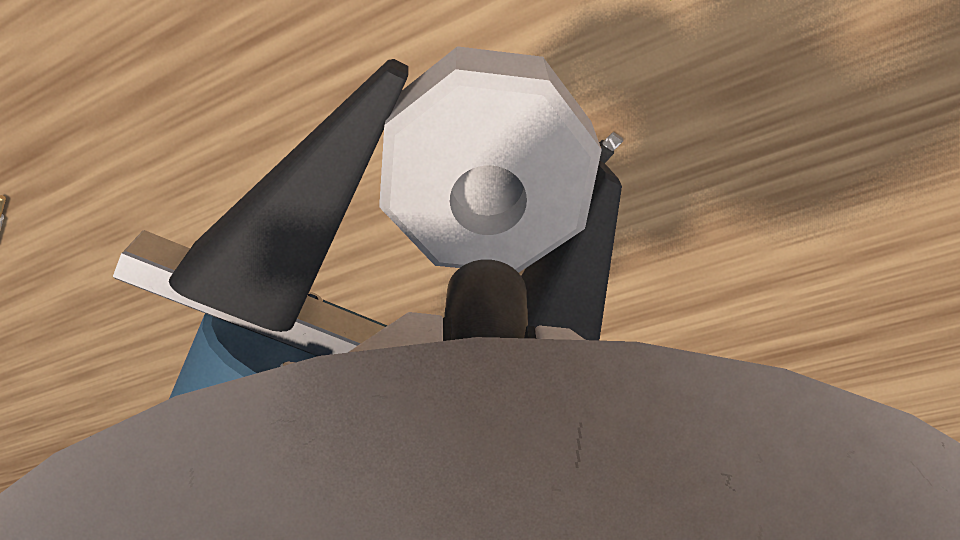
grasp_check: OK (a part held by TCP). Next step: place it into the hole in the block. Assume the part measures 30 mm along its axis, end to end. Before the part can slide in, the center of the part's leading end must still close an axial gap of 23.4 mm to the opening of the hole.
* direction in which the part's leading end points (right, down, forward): [0.02, -0.53, 0.85]

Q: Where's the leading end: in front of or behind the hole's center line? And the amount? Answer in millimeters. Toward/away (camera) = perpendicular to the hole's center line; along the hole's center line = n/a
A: 3.9 mm behind

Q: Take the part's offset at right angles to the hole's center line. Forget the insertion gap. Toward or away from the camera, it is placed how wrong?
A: Too far away from the camera

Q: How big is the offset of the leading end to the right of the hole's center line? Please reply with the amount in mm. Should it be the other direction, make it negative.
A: -0.7

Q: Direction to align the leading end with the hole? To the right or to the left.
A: right
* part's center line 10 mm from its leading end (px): (485, 330)
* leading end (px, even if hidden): (486, 291)
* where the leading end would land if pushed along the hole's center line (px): (485, 221)
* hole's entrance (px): (488, 201)

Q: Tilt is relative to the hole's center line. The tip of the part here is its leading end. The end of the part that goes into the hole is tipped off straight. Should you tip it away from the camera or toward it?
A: away

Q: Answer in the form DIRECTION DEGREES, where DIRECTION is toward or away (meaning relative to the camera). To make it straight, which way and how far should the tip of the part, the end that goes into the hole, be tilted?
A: away 1.8
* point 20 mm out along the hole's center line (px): (490, 257)

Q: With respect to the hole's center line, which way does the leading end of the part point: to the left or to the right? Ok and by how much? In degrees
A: 1.8° right

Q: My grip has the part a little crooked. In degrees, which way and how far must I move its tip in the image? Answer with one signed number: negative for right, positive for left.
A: 1.8°
